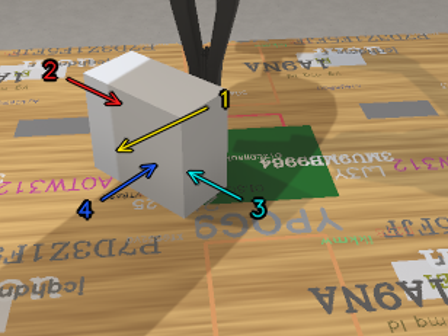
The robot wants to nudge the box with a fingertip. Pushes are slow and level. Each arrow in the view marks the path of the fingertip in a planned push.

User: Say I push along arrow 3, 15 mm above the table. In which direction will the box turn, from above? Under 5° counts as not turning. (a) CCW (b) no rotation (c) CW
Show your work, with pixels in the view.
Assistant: The push goes from [240, 199] to [189, 172].
In the view, it goes mostly left.
The center of mass is at [156, 131]. Projected to the push's height, it's at [158, 155].
The push's line passes through the center of mass.
Pushing left, through the center of mass, slides it with almost no turn.
Answer: b
